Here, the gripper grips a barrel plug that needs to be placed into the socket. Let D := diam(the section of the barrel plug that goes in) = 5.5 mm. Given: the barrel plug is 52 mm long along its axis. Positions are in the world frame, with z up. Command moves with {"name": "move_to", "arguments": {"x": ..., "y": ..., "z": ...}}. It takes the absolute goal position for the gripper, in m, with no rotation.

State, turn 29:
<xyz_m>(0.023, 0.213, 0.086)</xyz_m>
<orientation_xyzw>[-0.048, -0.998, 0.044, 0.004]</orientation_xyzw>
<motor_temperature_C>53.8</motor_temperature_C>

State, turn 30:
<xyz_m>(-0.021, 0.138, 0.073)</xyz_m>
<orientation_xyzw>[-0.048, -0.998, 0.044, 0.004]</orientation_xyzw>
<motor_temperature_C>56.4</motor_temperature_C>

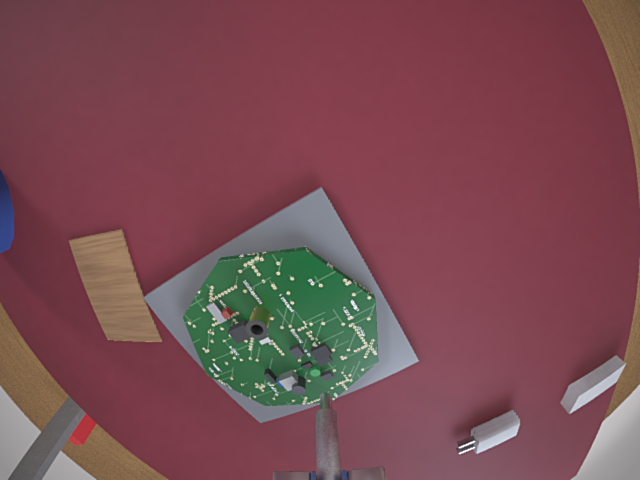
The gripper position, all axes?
(-0.021, 0.138, 0.073)
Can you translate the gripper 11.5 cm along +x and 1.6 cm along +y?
{"name": "move_to", "arguments": {"x": 0.094, "y": 0.154, "z": 0.073}}
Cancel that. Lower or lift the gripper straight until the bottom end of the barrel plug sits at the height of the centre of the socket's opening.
{"name": "move_to", "arguments": {"x": -0.021, "y": 0.138, "z": 0.064}}
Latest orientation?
[-0.048, -0.998, 0.044, 0.004]
